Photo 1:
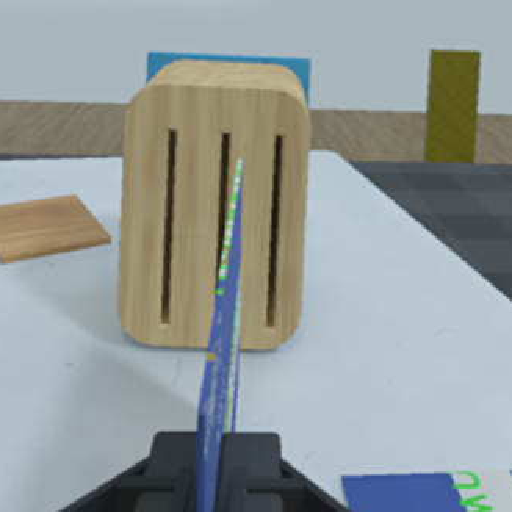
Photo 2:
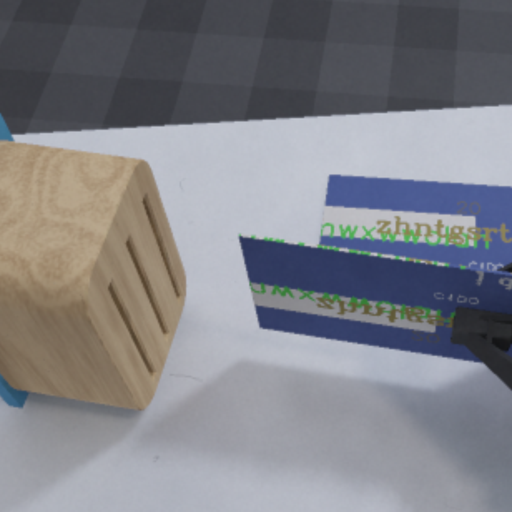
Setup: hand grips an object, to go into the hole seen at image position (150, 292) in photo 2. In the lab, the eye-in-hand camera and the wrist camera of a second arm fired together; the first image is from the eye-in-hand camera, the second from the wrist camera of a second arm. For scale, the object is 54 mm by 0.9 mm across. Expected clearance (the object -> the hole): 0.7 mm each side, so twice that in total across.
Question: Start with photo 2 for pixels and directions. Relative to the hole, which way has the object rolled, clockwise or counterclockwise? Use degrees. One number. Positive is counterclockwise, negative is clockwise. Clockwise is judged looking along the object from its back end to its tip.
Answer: 2

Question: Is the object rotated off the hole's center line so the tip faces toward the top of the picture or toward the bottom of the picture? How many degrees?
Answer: 0°

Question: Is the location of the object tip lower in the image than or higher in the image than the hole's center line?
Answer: higher

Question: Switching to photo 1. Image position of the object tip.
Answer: [238, 272]

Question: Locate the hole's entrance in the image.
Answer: [221, 231]

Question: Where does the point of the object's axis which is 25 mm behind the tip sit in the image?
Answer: [232, 332]

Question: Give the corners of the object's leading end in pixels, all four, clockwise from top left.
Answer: [238, 164], [242, 164], [238, 378], [234, 378]

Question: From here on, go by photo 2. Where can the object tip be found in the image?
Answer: [250, 285]

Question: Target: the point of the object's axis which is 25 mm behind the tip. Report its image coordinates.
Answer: [331, 297]

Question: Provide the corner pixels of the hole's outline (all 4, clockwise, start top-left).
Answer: [129, 236], [168, 333], [166, 339], [127, 243]

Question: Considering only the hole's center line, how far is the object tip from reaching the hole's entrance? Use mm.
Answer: 30.3 mm

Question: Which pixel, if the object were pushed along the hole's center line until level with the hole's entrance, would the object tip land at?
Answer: [154, 270]

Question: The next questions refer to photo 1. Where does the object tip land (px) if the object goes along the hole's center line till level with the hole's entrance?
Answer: [243, 221]
